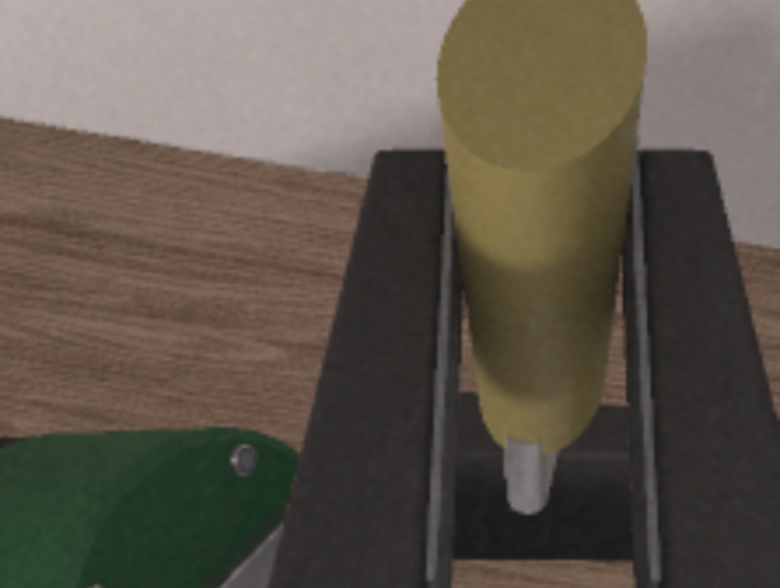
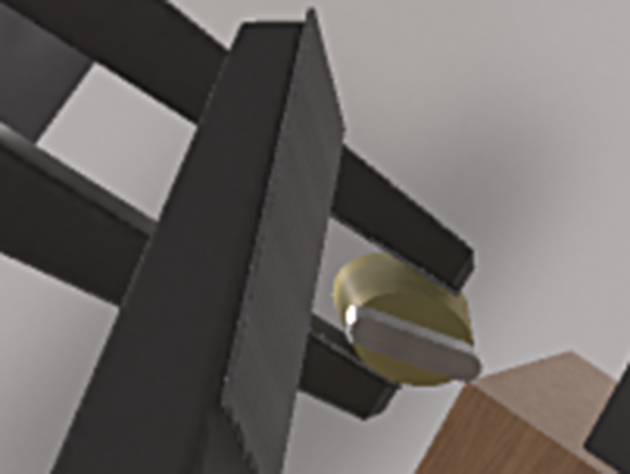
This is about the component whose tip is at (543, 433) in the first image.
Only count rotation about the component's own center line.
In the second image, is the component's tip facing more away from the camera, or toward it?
toward
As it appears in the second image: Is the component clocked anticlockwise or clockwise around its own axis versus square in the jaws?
anticlockwise
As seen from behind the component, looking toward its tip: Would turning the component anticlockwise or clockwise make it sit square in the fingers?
anticlockwise
